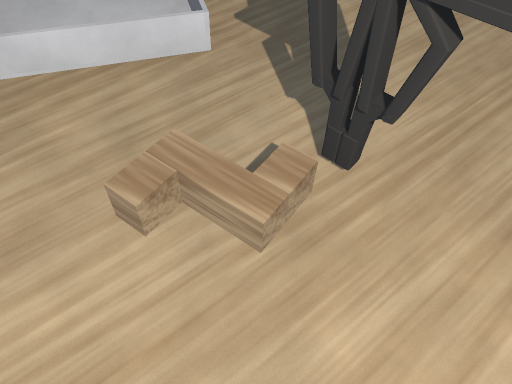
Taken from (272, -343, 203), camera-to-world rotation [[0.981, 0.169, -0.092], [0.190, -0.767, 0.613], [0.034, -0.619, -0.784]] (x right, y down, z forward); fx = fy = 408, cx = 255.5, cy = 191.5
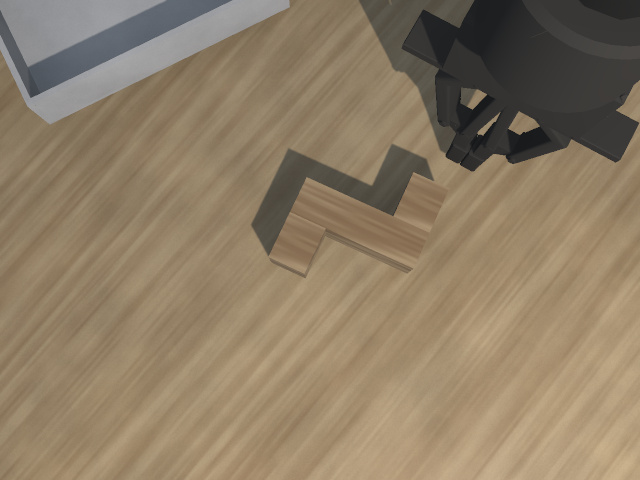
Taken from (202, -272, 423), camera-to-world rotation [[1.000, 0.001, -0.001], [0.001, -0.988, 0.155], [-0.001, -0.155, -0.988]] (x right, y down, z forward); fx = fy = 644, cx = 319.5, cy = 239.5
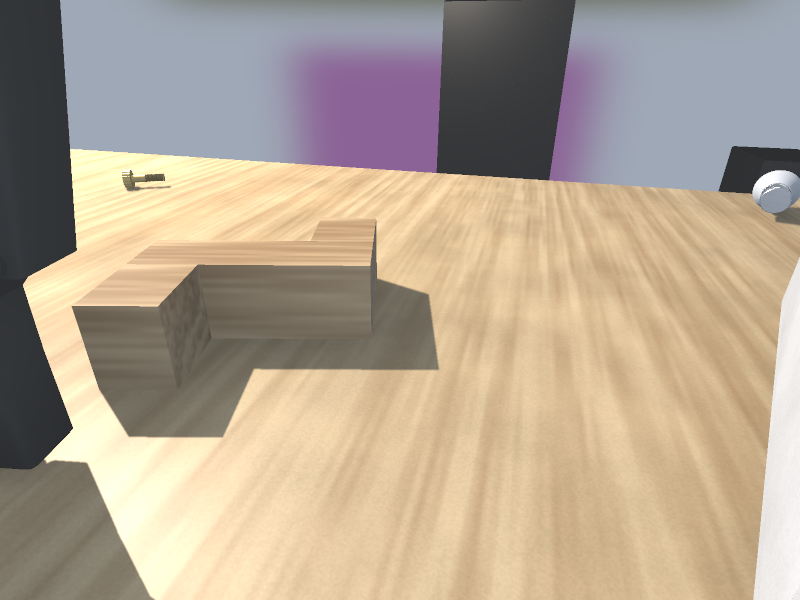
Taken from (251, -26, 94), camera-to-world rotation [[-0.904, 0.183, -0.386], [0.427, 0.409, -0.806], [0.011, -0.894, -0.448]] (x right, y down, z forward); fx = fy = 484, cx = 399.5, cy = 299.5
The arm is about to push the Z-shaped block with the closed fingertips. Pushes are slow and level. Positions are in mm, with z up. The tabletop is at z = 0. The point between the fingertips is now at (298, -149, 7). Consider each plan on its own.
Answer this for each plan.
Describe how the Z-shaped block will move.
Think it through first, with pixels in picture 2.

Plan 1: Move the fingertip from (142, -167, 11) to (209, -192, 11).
Center of mass: (358, 226)
Path: (228, 180) to (331, 217)
The line of the push goes through the center of mass.
That leaves almost no lever to turn it.
Answer: It slides along with almost no turn.

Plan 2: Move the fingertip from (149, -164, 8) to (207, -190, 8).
Center of mass: (358, 226)
Path: (240, 175) to (327, 215)
The line of the push goes through the center of mass.
That leaves almost no lever to turn it.
Answer: It slides along with almost no turn.
